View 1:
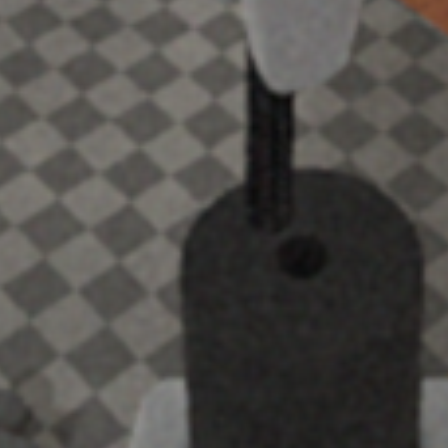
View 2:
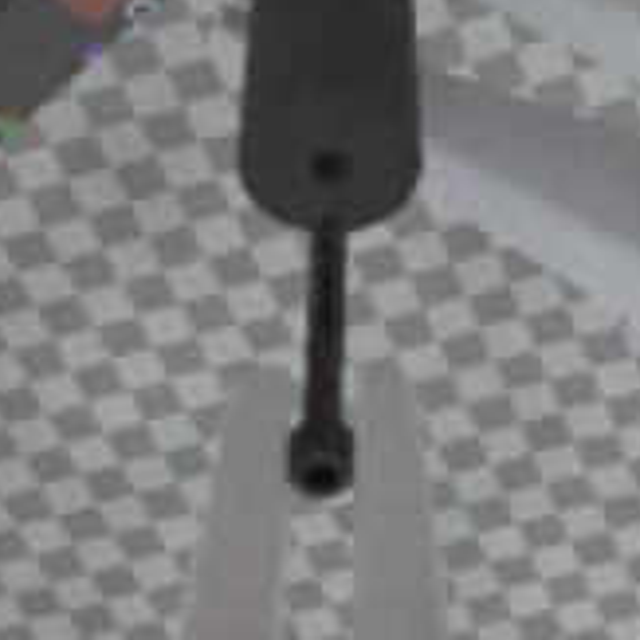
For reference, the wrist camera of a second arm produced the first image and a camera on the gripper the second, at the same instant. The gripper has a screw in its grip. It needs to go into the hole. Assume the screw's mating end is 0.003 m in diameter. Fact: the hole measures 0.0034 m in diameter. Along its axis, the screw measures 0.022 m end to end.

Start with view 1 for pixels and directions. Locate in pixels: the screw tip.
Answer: (268, 217)
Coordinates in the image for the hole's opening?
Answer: (301, 256)
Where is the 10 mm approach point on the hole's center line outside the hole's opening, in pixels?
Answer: (299, 135)
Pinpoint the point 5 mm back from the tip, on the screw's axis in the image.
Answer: (269, 154)
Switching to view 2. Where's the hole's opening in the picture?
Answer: (329, 167)
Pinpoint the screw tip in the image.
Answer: (328, 228)
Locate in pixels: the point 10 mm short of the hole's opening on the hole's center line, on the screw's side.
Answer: (328, 267)
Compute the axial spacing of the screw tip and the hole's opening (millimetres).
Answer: 4.2 mm
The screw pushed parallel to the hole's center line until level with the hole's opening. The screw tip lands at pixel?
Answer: (329, 187)
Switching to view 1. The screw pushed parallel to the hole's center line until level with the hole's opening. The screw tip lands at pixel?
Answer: (269, 267)
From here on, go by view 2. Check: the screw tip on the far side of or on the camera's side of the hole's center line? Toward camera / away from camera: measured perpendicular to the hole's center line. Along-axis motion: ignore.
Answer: far side
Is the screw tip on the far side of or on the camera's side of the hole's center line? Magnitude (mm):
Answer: far side, 2.1 mm
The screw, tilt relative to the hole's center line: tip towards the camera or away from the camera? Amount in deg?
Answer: away, 2°
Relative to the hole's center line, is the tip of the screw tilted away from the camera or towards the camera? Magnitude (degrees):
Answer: away, 2°
